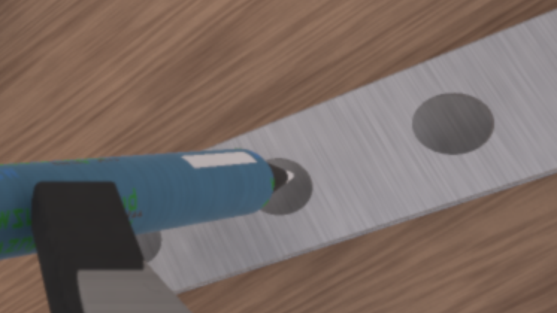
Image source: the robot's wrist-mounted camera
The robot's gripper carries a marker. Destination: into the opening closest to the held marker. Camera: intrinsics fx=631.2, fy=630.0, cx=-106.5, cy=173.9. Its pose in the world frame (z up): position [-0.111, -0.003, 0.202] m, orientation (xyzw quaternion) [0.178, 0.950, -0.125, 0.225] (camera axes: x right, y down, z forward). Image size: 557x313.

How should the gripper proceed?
Tilt the marker's upper end 28.0° right and 9.0° up in the image, pivoting on its bottom. Shift the marker 1.5 mm left. Then push it straight in.
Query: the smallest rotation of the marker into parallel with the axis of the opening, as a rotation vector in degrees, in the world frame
[0, -30, 0]
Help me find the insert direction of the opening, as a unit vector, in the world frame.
[0.00, 0.00, -1.00]
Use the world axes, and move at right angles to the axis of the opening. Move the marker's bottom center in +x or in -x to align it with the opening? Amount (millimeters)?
1.5 mm +x
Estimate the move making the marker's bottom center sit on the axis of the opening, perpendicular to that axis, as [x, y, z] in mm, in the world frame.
[1.5, -0.3, 0.0]
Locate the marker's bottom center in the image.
(290, 175)
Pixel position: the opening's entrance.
(278, 186)
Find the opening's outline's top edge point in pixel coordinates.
(275, 158)
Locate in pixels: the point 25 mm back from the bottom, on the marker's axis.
(229, 183)
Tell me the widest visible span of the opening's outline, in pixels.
68
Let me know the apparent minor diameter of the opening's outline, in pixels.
57
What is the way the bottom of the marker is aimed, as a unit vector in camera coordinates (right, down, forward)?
[0.82, -0.06, 0.56]
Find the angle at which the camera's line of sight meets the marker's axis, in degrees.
23.7
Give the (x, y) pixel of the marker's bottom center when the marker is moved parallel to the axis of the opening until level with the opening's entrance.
(285, 185)
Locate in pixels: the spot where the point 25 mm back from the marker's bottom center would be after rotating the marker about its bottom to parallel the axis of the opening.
(300, 154)
